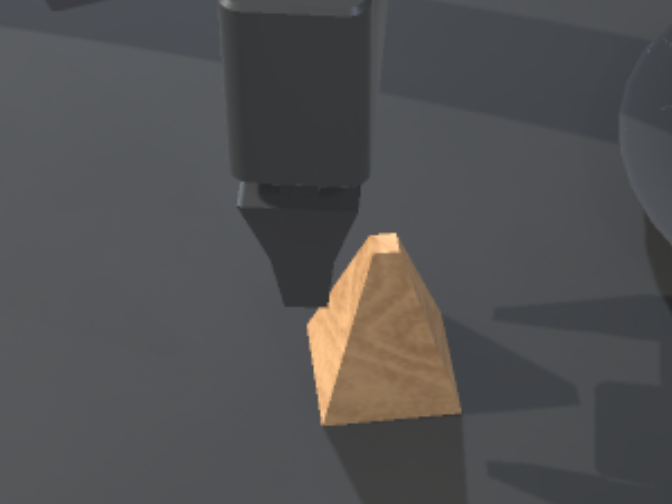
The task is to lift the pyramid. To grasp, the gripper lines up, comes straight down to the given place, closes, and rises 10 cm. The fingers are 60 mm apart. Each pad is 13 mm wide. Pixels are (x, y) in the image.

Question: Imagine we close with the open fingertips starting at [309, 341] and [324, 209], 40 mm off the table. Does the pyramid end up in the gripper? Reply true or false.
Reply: false
